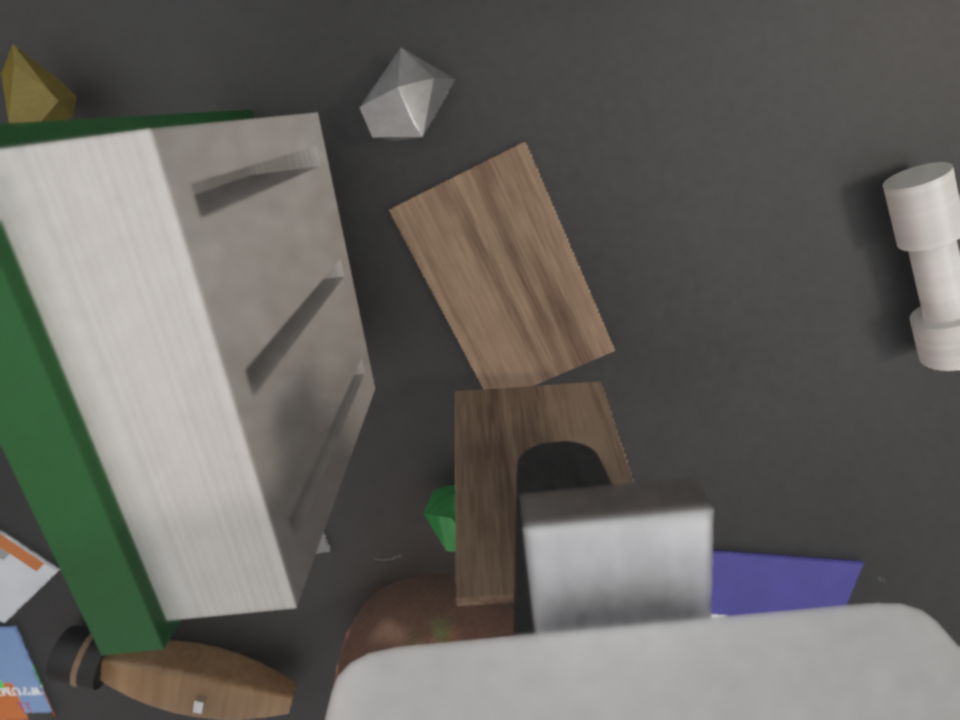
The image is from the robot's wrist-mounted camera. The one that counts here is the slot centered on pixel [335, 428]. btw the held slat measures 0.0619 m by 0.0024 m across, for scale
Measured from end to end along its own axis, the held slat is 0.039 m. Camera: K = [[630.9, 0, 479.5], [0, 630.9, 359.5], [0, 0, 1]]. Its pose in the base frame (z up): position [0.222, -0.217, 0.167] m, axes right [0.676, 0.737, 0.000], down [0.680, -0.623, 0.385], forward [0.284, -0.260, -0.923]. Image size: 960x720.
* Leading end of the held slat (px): (455, 479)
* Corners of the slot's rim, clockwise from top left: (361, 357), (364, 373), (295, 541), (288, 519)
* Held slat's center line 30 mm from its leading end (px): (589, 470)
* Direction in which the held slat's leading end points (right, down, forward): [-1.00, 0.07, 0.00]
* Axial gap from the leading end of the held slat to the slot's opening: 20.8 mm
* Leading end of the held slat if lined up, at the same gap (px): (439, 417)
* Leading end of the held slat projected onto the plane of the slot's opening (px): (364, 489)
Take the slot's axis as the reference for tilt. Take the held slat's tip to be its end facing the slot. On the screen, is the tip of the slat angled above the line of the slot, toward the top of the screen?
Yes
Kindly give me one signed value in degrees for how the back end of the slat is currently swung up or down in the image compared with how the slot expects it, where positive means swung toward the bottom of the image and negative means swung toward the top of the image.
+2°
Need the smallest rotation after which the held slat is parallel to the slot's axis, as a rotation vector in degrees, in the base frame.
[1, -1, 3]
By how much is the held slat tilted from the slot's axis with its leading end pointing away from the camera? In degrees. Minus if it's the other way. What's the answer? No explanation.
-3
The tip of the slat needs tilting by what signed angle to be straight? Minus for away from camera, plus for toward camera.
-3°
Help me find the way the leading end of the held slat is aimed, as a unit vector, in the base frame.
[-0.63, -0.78, 0.02]
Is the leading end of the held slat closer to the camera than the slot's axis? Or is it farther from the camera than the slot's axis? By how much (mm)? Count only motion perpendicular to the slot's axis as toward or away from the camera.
Farther, 18.6 mm
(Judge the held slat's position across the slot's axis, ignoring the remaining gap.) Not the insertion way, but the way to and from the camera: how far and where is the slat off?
18.6 mm too far from the camera
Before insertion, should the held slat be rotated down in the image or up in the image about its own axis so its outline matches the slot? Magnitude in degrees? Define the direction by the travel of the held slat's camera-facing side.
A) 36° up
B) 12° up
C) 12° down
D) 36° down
B
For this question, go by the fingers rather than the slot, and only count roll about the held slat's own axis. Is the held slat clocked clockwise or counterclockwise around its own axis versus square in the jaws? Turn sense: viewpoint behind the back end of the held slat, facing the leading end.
Counterclockwise
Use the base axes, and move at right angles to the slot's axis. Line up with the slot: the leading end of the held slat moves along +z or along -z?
+z
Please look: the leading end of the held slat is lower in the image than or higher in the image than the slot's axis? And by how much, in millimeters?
Lower, 13.3 mm
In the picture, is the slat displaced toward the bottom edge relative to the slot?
Yes
